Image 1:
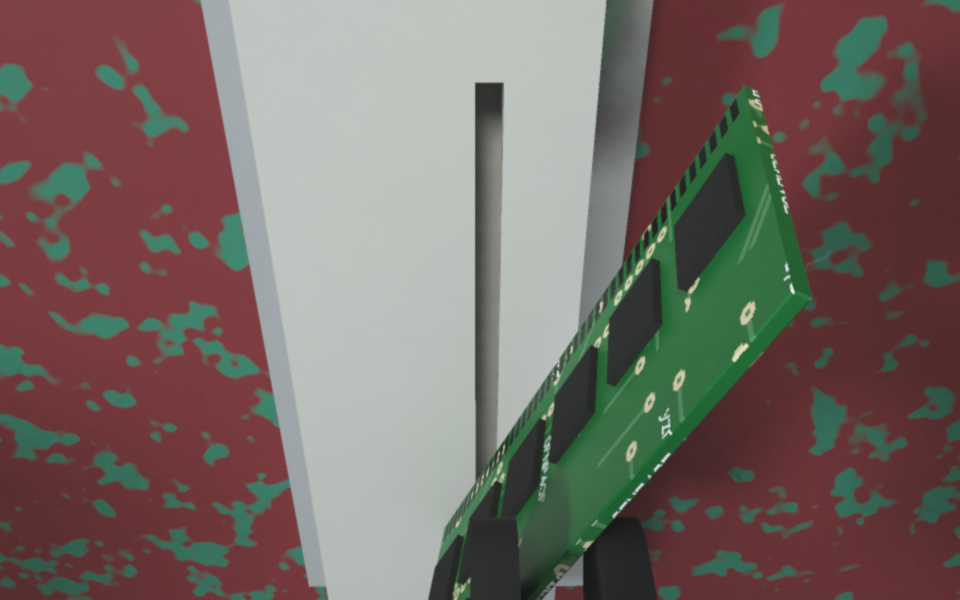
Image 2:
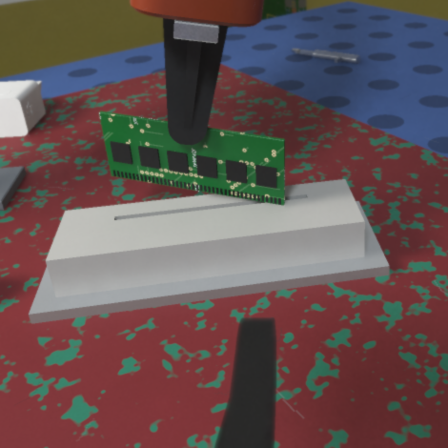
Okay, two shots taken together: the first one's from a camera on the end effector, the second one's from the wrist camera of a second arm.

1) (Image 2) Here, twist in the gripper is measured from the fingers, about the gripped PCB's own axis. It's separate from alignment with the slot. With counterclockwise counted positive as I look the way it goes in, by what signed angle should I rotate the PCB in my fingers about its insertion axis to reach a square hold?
23°

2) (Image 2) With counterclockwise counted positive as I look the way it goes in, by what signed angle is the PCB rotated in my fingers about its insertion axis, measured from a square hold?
-23°

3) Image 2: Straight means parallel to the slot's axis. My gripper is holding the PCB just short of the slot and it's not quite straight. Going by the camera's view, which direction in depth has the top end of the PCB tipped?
Toward the camera

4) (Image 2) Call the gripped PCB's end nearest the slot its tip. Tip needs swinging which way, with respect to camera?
Toward the camera.

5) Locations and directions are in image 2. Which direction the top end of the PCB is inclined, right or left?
It is inclined to the right.

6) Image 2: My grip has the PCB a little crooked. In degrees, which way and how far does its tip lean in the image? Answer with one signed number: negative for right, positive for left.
2°

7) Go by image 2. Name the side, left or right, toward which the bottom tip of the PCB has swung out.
left

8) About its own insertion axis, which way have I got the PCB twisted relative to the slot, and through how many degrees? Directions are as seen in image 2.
Clockwise, through 23 degrees.

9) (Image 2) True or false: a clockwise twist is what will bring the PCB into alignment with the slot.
False

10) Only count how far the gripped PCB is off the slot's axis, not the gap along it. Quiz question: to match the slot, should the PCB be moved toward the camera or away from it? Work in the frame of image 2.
Toward it

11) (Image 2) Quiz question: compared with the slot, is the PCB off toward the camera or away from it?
Away from it

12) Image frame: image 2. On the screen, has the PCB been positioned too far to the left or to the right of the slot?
It has been positioned too far to the left.

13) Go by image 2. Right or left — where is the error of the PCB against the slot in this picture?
Left
